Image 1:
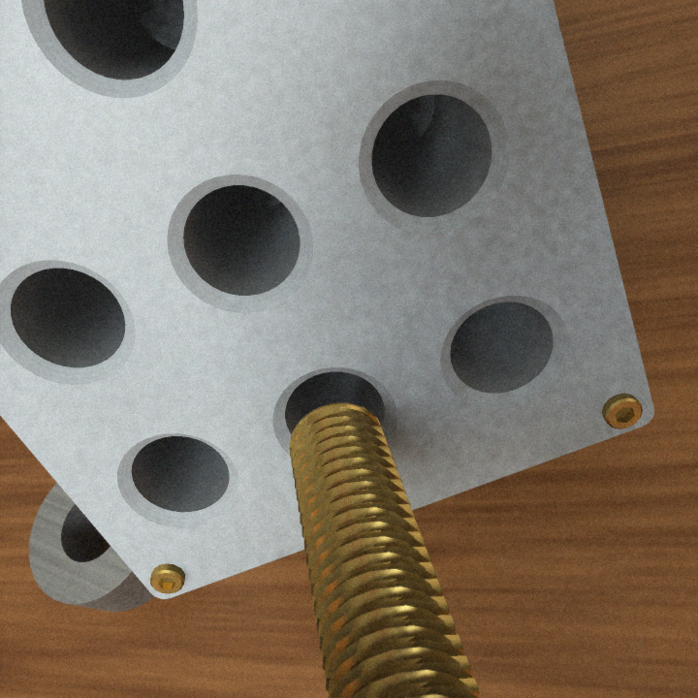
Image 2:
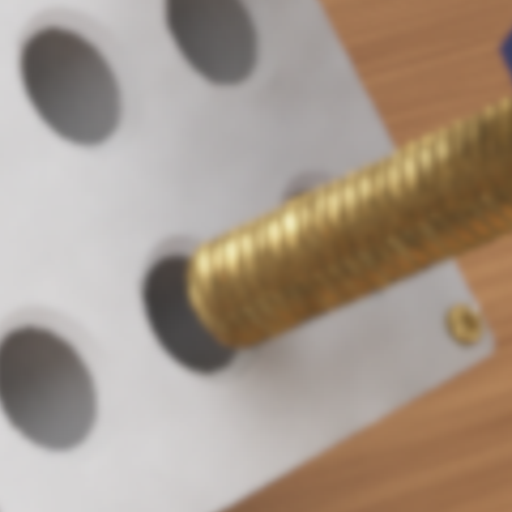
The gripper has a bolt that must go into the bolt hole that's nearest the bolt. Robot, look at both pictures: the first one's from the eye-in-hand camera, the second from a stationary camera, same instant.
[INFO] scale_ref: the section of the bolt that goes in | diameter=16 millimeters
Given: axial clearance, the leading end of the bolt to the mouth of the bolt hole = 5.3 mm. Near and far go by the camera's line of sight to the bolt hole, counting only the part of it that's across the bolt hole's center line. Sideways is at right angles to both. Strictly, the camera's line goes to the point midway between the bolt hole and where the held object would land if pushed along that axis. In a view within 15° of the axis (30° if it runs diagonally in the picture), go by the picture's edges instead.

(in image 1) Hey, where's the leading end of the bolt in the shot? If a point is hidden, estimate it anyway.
(336, 440)

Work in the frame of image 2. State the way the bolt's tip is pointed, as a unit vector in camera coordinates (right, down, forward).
[-0.75, 0.28, 0.60]

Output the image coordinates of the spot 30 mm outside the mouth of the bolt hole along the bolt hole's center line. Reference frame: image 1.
(343, 552)

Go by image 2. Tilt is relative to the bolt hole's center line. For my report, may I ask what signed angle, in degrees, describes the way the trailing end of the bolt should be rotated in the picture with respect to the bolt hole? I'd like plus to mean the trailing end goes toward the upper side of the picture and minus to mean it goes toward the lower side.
+3.4°

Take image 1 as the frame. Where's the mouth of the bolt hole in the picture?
(335, 421)

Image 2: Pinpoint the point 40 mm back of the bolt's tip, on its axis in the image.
(456, 191)

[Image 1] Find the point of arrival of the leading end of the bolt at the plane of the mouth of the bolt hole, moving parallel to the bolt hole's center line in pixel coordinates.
(334, 422)

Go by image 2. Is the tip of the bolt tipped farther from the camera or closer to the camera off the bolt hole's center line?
Closer

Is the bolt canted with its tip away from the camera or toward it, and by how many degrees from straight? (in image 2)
Tip toward the camera, 5.9°

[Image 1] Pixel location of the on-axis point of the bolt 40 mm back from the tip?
(391, 654)

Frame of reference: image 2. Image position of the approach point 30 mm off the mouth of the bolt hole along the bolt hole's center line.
(349, 227)

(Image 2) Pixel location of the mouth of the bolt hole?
(201, 309)

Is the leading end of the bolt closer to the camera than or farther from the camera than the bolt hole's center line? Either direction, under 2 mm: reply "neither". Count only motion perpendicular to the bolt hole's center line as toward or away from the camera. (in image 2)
neither

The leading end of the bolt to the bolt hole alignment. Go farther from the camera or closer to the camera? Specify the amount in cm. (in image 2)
Farther, 0.02 cm

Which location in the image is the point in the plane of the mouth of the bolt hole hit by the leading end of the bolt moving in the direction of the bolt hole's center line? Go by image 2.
(201, 310)

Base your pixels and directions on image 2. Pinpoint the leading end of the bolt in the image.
(226, 296)

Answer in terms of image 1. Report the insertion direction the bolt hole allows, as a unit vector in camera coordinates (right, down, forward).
[-0.05, -0.47, 0.88]

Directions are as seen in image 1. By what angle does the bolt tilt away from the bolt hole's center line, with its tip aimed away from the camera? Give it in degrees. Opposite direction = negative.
-0.9

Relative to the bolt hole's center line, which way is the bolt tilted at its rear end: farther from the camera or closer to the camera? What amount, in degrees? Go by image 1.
Farther, 0.9 degrees
